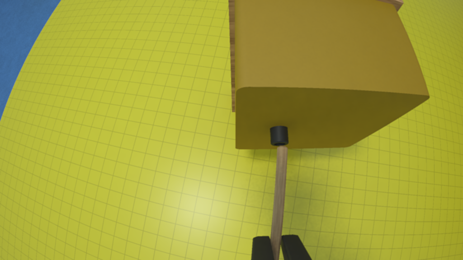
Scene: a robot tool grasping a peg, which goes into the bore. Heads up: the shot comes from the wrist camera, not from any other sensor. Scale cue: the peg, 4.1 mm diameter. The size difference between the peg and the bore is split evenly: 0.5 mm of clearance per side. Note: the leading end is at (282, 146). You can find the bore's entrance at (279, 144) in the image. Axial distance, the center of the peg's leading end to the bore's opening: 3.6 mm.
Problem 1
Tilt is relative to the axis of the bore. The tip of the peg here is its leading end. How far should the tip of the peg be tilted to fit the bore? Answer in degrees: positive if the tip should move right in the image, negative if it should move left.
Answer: -6°
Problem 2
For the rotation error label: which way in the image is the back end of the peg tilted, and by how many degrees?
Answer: Left, 6°
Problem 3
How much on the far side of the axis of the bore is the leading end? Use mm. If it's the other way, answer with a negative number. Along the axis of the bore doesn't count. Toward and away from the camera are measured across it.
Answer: -10.6
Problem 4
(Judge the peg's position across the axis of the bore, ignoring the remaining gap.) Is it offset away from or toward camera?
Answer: Toward
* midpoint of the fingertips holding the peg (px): (274, 240)
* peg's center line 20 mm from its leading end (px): (279, 197)
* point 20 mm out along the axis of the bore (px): (281, 189)
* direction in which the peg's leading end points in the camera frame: [0.10, -0.95, 0.29]
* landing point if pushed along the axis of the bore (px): (282, 137)
